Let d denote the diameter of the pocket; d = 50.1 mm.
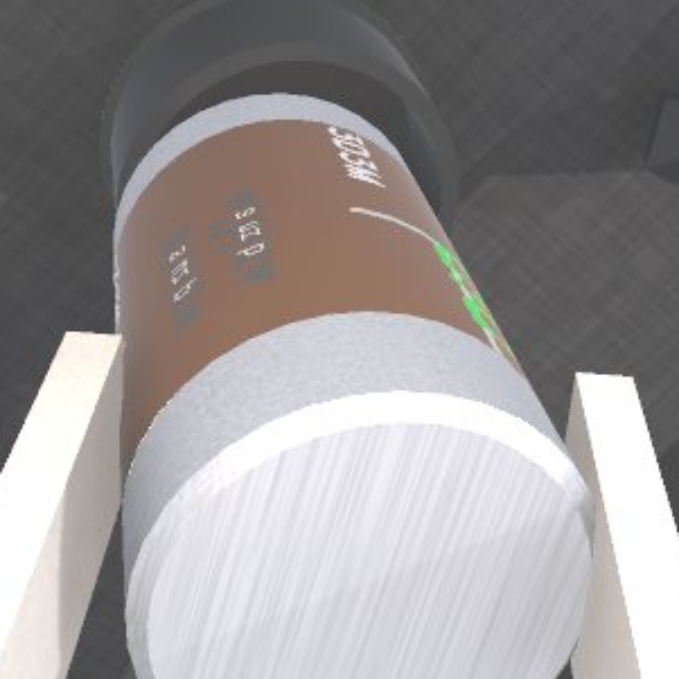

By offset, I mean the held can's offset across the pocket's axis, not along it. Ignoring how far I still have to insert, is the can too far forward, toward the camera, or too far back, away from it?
It's too far back.
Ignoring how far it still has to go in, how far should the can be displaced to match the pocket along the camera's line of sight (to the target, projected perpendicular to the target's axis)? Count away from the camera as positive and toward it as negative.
-1 mm
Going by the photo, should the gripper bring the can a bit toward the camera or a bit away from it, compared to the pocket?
A bit toward the camera, 1 mm.
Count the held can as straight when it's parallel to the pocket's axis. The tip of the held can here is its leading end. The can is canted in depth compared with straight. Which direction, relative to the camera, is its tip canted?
Away from the camera
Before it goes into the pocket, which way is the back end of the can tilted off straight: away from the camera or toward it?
The back end is tilted 2° toward the camera.
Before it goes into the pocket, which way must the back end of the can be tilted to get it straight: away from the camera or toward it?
The back end must be tilted 2° away from the camera.
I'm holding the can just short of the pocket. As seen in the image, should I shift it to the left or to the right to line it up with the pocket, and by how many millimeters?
To the right, 5 mm
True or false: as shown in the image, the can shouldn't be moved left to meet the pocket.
True
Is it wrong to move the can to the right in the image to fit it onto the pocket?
No
